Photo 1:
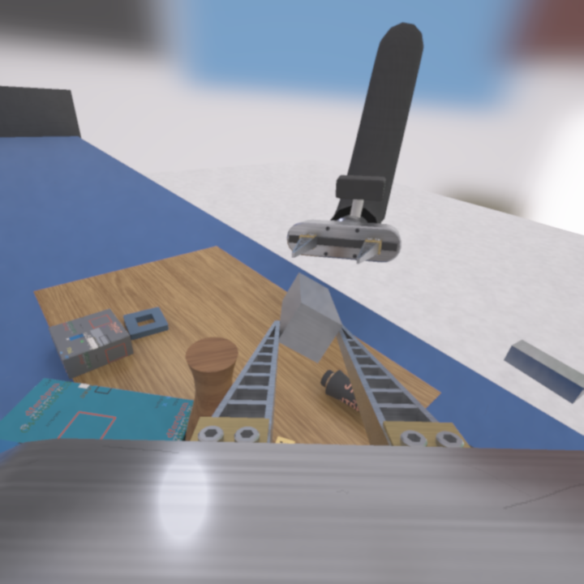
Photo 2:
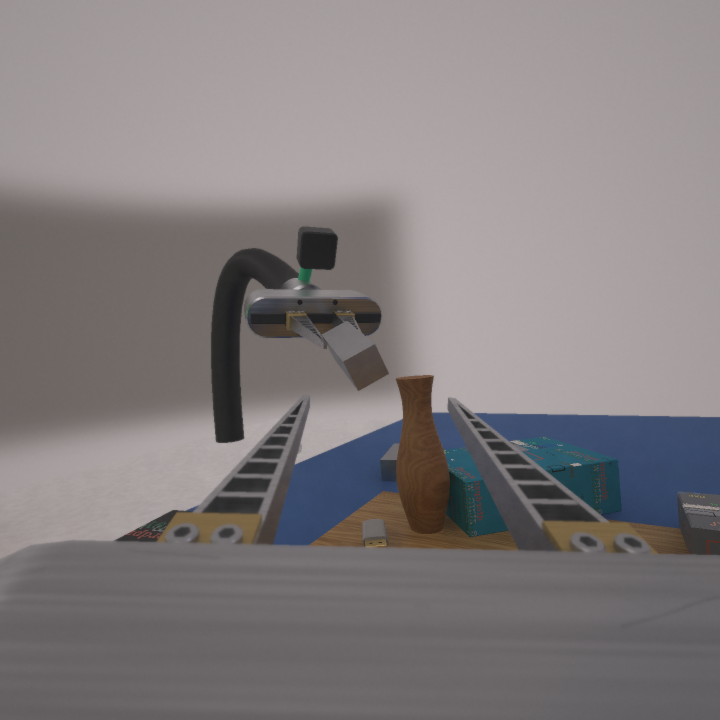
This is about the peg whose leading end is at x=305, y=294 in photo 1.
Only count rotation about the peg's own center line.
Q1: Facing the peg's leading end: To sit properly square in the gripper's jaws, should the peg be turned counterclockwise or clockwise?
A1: clockwise

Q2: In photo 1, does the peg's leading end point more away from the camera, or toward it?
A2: away

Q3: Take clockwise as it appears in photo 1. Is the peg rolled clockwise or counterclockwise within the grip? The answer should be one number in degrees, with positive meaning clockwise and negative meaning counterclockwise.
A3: 28.5
